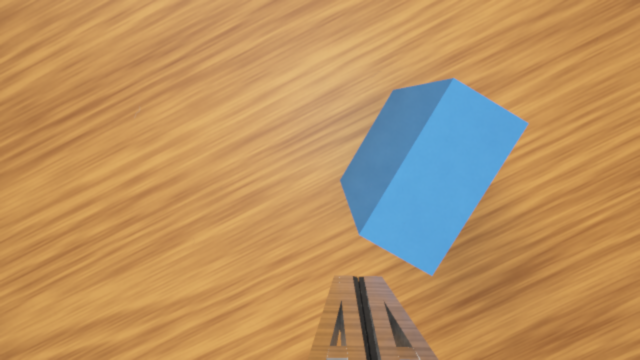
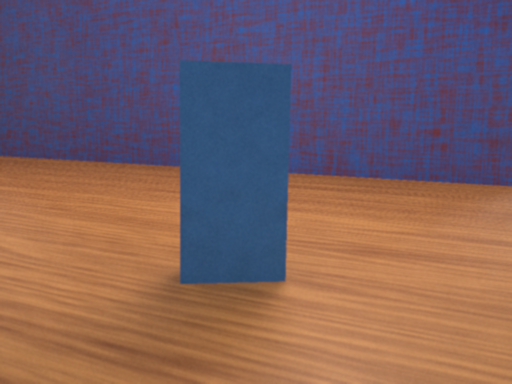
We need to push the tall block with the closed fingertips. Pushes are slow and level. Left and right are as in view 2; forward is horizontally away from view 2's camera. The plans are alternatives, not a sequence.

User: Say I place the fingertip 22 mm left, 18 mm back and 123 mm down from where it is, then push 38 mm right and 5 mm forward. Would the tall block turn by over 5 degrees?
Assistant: No.

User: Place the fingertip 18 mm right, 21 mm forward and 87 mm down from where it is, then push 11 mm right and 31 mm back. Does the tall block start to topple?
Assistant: Yes
